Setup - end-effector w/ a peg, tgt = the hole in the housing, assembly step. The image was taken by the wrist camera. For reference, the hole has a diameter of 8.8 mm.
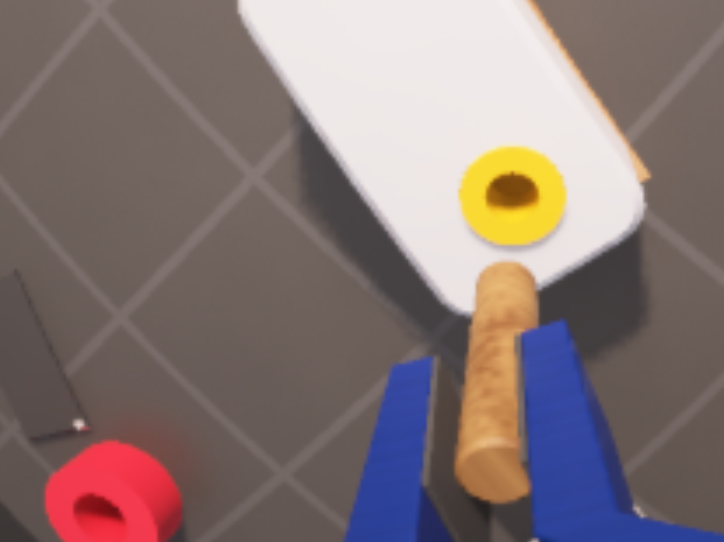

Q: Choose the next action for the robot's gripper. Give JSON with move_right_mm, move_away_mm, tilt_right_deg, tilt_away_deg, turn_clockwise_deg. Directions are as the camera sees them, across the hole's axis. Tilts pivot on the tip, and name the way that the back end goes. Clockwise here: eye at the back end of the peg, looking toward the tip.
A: {"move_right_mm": 0.3, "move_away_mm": 0.3, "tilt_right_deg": 0, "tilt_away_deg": 0, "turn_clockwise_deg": 0}
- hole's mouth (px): (512, 197)
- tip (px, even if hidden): (506, 285)
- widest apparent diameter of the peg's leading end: 53 px
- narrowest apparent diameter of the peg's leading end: 45 px
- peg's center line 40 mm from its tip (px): (499, 458)
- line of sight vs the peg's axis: 25 deg
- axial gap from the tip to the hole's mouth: 35.4 mm
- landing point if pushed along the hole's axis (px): (510, 195)
